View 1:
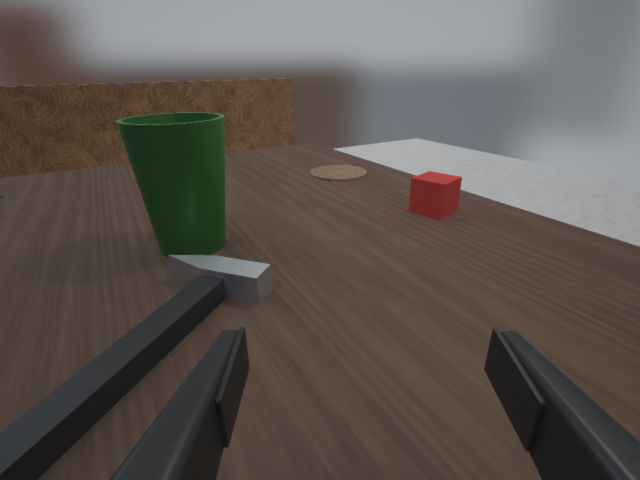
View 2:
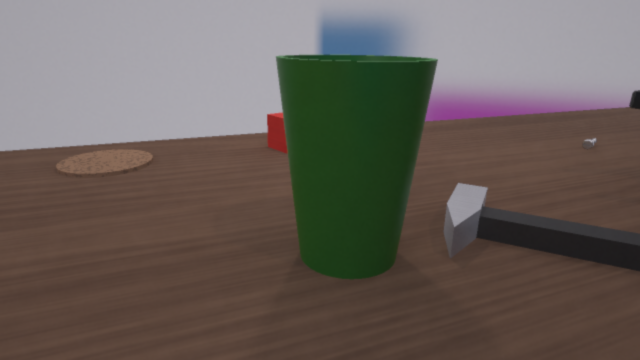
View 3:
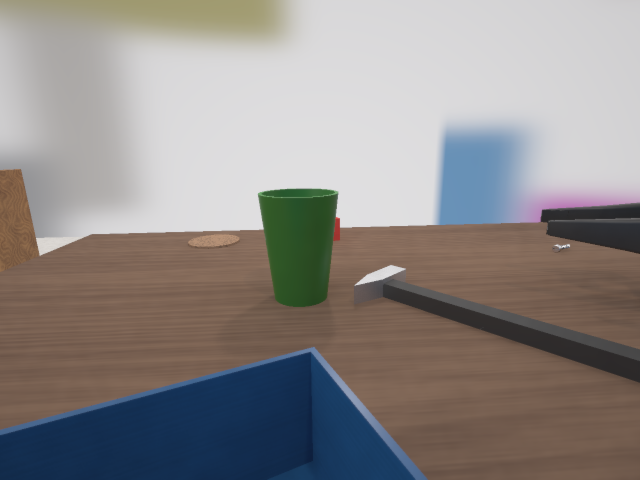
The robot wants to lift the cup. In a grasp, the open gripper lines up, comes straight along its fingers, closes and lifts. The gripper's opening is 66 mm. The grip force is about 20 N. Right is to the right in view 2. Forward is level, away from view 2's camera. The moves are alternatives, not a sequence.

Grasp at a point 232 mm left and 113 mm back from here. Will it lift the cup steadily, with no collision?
No

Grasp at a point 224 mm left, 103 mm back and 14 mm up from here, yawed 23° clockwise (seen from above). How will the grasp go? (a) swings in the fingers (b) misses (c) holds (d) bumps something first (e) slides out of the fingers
d

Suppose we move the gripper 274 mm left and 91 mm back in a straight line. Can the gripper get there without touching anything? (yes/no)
no

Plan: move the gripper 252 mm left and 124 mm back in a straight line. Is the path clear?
No
